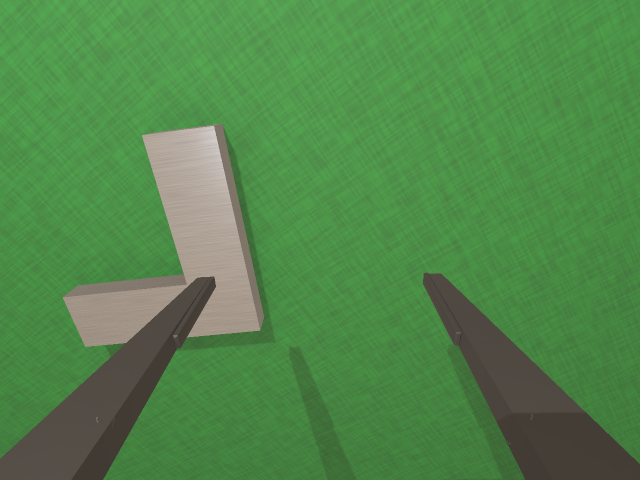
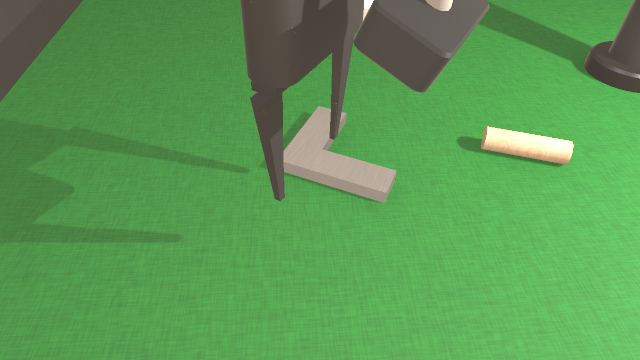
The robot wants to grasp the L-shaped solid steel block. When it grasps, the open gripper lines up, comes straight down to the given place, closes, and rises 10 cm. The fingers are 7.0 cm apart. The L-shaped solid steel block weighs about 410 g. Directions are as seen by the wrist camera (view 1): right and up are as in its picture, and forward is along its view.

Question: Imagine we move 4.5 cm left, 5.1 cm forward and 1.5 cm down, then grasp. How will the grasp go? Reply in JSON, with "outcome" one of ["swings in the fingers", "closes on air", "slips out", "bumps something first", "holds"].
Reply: {"outcome": "bumps something first"}

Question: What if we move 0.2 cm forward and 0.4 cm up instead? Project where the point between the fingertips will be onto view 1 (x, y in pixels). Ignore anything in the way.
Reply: (318, 268)

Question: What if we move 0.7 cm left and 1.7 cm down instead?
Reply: (299, 328)
